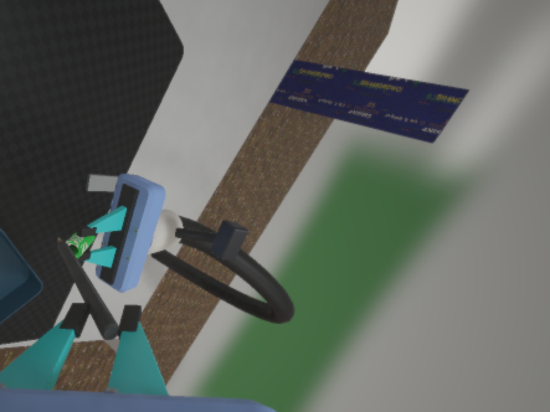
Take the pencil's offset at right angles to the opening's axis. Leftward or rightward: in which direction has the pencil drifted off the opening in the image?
Leftward
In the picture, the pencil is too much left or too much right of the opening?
Too much left
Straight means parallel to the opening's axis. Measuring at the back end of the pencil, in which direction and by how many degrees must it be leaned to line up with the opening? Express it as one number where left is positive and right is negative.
+30°
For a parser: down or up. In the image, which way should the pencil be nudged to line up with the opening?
down
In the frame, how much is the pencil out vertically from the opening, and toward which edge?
11.8 mm, toward the top edge
